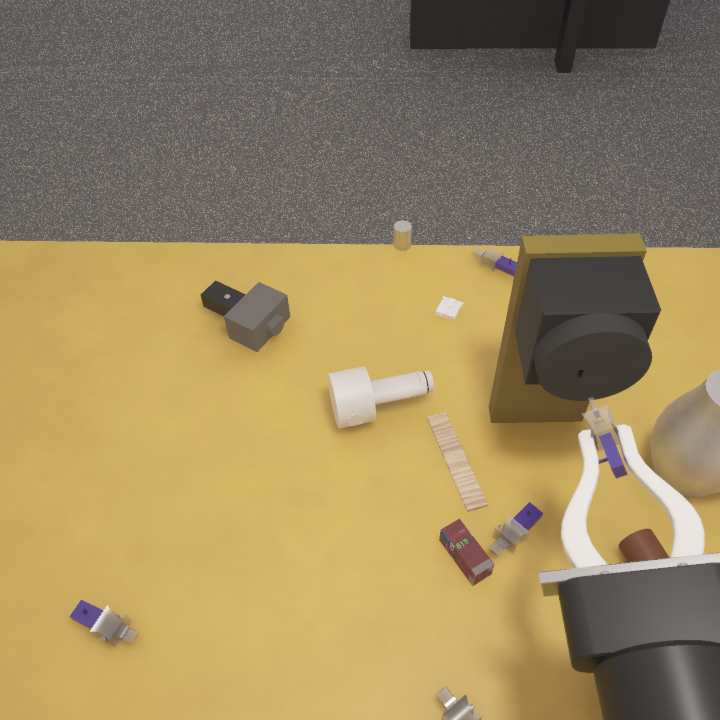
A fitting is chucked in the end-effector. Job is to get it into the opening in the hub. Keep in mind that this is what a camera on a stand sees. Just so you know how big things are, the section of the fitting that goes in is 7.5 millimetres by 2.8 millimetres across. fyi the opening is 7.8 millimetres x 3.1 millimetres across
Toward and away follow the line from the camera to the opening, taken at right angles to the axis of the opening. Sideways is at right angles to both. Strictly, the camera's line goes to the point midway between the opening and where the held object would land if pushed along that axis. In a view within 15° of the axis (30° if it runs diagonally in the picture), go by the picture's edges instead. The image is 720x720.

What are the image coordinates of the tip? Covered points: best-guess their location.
(592, 400)
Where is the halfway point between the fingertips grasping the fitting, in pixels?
(603, 429)
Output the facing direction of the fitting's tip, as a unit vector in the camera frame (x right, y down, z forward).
[-0.10, -0.76, 0.64]
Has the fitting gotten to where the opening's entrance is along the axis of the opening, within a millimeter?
no
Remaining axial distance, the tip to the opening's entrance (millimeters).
22.3 mm
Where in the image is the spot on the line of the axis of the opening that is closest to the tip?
(587, 405)
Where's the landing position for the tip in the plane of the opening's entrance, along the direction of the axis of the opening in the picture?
(583, 369)
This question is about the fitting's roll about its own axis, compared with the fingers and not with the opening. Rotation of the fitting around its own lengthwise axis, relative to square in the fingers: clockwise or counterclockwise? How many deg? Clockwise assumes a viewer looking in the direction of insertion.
Can't tell exactly from this view: somewhere between 6° counterclockwise and 37° counterclockwise. A closer look or another angle would help.
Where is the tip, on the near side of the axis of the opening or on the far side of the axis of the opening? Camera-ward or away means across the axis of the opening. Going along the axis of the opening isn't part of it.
near side
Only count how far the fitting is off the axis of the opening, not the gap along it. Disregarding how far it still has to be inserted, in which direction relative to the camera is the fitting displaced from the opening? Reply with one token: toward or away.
toward
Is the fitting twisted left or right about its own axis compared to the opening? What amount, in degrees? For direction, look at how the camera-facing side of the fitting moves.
Can't tell exactly from this view: probably between 30° left and 0°. I'd look again from closer, or from another side.
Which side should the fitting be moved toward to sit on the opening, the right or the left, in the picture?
left
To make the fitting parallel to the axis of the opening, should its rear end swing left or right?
left
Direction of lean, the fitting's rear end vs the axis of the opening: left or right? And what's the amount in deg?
5° right
